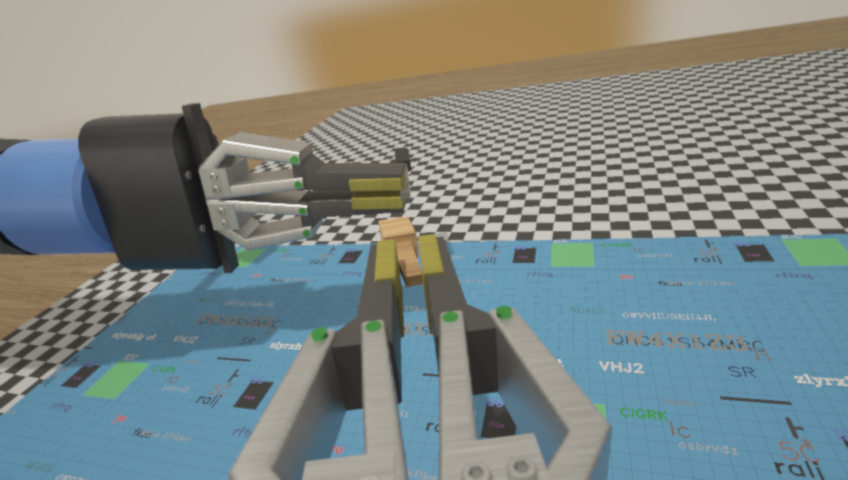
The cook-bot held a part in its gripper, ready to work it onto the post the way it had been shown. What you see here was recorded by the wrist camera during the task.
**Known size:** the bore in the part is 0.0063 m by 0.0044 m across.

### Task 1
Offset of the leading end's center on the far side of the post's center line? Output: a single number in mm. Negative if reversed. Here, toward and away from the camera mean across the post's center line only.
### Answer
2
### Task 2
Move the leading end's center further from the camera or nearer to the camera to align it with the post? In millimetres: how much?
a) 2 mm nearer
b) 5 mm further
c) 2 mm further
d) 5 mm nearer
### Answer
a
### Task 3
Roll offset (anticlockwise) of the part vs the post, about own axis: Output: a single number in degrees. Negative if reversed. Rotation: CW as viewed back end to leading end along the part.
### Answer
3
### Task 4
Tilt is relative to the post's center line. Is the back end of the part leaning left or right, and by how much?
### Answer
Right, 8°
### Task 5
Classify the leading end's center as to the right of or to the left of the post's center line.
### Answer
left
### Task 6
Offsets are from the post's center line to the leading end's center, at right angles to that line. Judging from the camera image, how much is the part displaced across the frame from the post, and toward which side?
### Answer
7 mm toward the left
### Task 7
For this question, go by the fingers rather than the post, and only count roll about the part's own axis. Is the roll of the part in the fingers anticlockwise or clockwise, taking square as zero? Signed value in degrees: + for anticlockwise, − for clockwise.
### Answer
0
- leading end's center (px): (394, 230)
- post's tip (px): (405, 195)
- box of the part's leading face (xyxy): [378, 215, 411, 244]
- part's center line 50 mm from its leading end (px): (413, 278)
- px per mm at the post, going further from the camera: 1.6
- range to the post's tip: 26.8 cm
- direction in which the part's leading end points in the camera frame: [-0.20, -0.40, 0.90]
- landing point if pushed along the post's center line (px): (394, 198)
